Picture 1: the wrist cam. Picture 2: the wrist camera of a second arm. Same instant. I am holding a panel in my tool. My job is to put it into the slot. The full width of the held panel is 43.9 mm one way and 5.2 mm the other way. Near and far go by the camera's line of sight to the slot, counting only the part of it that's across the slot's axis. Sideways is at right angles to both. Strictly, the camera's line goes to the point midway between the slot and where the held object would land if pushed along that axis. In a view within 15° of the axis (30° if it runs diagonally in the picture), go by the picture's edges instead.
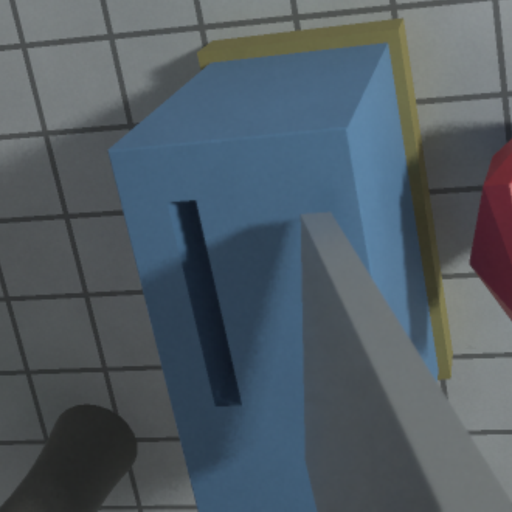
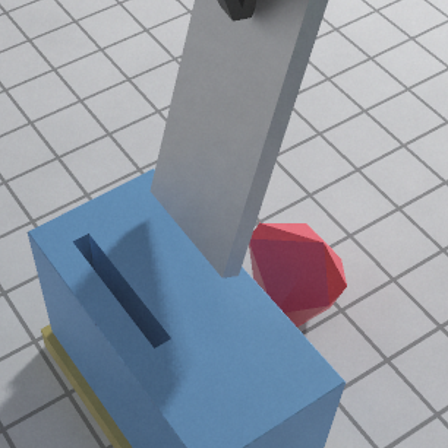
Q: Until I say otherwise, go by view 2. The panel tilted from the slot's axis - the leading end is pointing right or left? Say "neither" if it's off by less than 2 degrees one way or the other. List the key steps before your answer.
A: Leading end at (191, 231)
50 mm back along its center line: (237, 65)
If it were straight, that would be at (192, 98)
The difference has a component of 50.6 px right
At about 4.16 px/mm, that's 50.6 / 4.16 = 12.2 mm
Its back end leans asin(12.2 / 50) = 14° that way, so its leading end points left
=> Left
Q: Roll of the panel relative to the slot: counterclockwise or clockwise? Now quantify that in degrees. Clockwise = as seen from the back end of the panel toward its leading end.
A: Clockwise, 9 degrees
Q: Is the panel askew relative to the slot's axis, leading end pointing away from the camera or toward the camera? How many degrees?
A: Toward, 19 degrees
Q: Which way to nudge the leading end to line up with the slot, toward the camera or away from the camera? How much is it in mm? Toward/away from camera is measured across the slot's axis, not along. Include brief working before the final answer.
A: View 2: leading end at (191, 231), slot at (119, 288)
View 1: leading end at (317, 336), slot at (205, 307)
Let g be the gap along the axis, d the offset away from view 2's camera, and s the offset to the right in view 2
s ≈ 21.0 mm
In view 2 it looks 13.5 mm out along the axis: 0.57 g + 0.82 d - 0.06 s = 13.5
In view 1 it looks -4.9 mm out along the axis: 0.62 g - 0.78 d - 0.1 s = -4.9
Solving: g = 9.7 mm, d = 11.3 mm
=> Toward, 11.3 mm
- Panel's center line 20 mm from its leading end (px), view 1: (336, 390)
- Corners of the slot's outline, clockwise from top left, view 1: (167, 202), (196, 199), (242, 405), (215, 406)
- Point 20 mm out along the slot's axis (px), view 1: (165, 375)
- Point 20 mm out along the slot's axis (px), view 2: (115, 245)
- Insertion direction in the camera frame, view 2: [0.02, 0.58, 0.82]
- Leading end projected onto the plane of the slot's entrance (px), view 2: (191, 252)
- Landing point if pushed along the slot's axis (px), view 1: (328, 304)
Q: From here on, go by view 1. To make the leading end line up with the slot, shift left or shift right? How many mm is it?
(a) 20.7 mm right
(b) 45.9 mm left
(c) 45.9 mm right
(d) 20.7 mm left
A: d
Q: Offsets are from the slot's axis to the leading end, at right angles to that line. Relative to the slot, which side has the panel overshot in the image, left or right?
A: Right
